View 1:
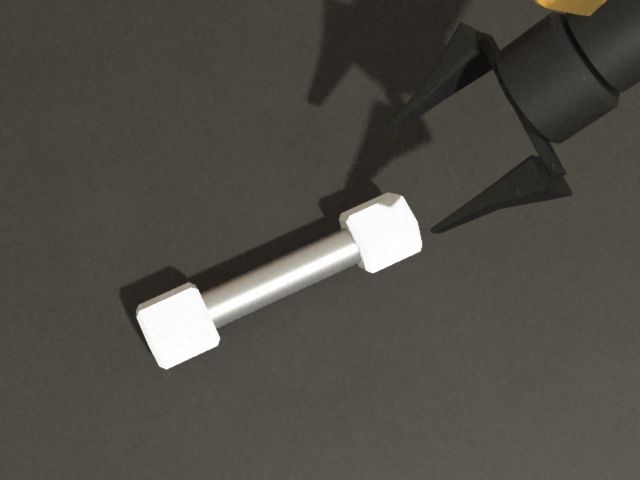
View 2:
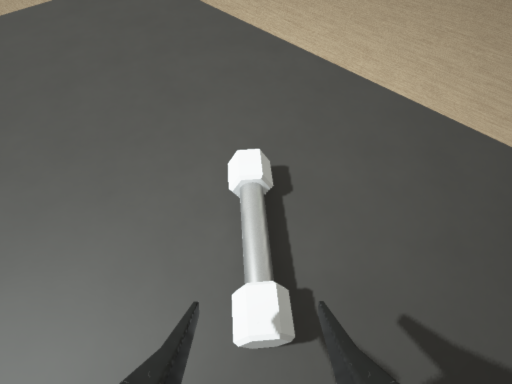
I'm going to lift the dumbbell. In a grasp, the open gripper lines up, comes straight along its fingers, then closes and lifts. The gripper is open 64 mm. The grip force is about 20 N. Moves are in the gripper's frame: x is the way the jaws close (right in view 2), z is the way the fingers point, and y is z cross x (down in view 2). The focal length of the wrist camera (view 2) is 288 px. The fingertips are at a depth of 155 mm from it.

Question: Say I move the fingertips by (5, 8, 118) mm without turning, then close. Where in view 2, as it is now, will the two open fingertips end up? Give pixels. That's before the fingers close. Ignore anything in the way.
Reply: (229, 236) and (296, 236)

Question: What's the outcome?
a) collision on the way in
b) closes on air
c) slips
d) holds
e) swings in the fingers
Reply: d
